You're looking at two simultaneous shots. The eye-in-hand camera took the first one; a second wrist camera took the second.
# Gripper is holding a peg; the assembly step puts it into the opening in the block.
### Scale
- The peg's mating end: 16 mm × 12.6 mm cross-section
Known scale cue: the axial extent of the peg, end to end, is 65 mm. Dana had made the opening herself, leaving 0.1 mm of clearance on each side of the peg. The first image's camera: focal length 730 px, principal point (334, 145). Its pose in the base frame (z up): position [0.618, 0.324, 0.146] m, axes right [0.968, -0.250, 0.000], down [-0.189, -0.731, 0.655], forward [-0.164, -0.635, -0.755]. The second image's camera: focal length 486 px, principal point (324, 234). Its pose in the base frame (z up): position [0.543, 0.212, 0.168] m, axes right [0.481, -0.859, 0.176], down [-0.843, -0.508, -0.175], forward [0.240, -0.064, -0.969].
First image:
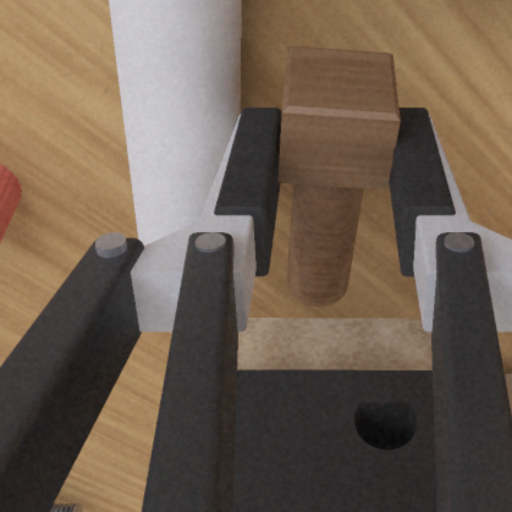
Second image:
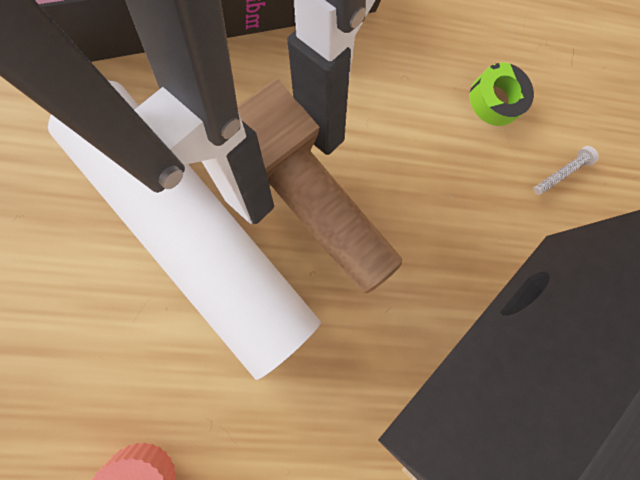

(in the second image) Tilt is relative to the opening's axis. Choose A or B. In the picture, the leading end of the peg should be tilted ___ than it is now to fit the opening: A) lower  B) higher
B
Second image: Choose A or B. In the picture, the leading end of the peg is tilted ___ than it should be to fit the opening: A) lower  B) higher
A
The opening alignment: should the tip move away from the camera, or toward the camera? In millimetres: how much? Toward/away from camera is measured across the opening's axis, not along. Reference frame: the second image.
toward, 15.2 mm
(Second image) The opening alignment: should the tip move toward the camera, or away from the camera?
toward
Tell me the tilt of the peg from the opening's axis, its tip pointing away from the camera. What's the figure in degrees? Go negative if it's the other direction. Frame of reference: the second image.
-2
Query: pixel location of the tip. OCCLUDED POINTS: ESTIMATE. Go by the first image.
(316, 283)
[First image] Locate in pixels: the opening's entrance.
(385, 419)
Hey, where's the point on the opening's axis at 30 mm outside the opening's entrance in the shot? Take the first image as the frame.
(392, 353)
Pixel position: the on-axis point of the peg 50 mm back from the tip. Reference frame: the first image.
(334, 136)
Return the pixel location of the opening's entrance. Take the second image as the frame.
(524, 293)
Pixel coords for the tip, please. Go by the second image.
(384, 278)
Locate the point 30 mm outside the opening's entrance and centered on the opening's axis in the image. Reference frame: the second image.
(444, 213)
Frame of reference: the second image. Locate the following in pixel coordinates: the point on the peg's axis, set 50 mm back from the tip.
(277, 152)
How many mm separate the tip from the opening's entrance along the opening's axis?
26.6 mm
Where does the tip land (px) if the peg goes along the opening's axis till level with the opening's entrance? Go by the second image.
(446, 340)
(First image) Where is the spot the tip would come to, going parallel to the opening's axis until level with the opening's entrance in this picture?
(318, 343)
